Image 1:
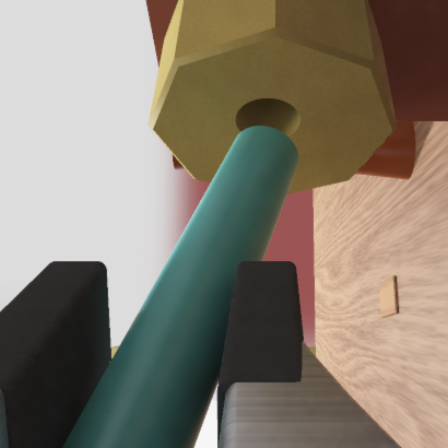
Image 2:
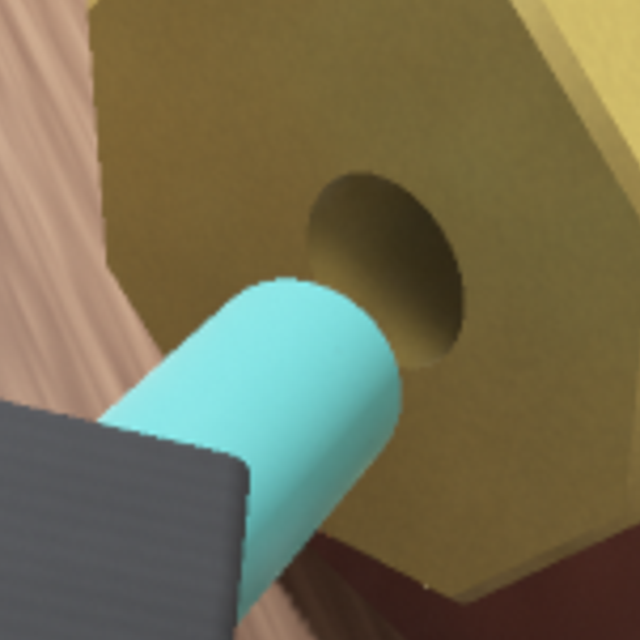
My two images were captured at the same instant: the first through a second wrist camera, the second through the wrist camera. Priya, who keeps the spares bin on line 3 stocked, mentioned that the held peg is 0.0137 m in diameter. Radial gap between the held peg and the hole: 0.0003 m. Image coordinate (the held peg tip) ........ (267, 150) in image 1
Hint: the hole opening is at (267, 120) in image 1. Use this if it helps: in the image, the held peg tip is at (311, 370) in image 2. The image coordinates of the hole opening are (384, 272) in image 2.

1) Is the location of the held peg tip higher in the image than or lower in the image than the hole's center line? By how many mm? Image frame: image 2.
3.2 mm lower
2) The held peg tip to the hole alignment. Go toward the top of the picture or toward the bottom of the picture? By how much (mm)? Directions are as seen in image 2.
3.2 mm up
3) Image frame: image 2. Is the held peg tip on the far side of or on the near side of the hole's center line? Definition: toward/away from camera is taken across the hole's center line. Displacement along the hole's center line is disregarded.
Near side
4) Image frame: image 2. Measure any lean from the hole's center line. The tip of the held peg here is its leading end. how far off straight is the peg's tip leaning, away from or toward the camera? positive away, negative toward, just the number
+20°
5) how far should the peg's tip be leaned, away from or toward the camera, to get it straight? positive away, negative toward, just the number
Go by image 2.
-20°
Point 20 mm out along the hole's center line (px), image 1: (267, 196)
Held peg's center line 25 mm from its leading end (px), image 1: (229, 233)
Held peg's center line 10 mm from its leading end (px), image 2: (252, 432)
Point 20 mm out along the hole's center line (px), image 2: (180, 389)
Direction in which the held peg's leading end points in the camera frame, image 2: [0.31, -0.49, 0.82]
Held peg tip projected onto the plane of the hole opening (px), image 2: (419, 306)
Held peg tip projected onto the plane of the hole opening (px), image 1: (268, 109)
